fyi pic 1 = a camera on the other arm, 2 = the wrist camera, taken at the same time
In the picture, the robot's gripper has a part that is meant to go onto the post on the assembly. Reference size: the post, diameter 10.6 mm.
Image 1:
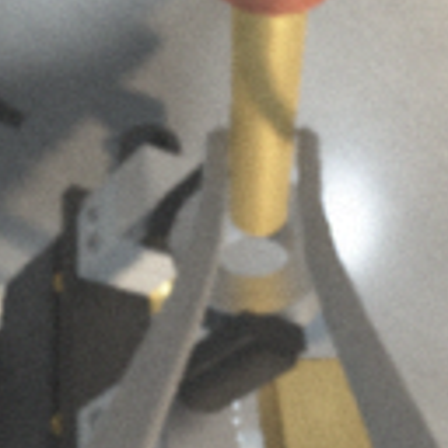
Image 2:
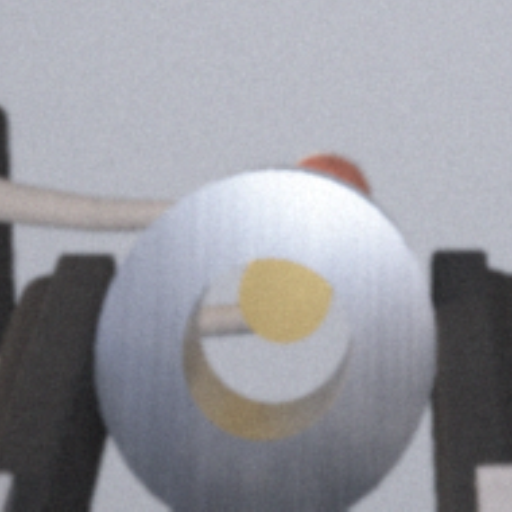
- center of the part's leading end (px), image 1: (252, 239)
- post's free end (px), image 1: (257, 211)
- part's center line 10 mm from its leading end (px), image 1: (253, 264)
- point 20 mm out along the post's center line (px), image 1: (254, 266)
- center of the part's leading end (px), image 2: (276, 320)
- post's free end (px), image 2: (285, 294)
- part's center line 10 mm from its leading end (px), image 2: (269, 341)
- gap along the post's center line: 10 mm
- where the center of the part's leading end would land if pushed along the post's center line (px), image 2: (284, 300)
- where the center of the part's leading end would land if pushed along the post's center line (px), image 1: (254, 212)
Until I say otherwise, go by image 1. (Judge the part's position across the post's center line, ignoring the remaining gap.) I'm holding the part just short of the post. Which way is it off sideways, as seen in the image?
Left.
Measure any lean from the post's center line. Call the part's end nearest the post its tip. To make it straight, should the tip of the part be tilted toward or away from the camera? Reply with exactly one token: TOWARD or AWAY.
AWAY
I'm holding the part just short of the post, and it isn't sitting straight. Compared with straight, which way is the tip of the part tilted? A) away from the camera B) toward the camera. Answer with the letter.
B
